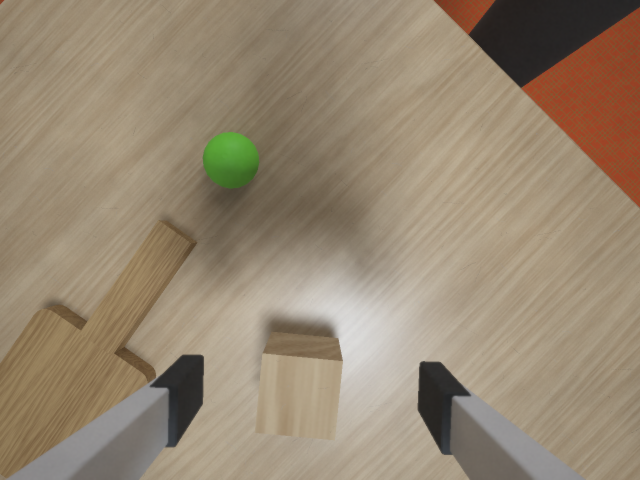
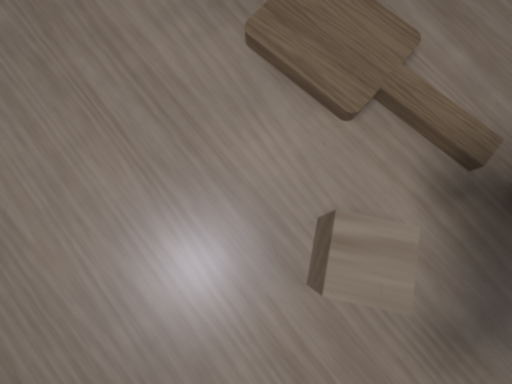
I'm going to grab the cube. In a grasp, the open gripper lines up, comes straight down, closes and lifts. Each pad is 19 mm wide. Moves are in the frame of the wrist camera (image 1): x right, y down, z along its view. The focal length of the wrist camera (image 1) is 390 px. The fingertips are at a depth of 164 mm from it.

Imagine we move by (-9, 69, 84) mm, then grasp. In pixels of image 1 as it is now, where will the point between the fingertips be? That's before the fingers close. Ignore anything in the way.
(299, 443)

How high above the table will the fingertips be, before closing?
25 mm

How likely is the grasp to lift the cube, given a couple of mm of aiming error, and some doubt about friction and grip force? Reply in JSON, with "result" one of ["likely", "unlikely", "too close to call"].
{"result": "unlikely"}

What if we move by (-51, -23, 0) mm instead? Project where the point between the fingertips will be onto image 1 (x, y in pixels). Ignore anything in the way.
(190, 328)

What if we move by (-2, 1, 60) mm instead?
(310, 347)

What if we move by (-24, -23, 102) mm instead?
(279, 294)

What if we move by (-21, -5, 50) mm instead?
(275, 339)

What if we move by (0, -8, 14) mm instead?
(312, 354)

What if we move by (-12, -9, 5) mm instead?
(282, 358)

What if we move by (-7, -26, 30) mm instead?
(299, 308)
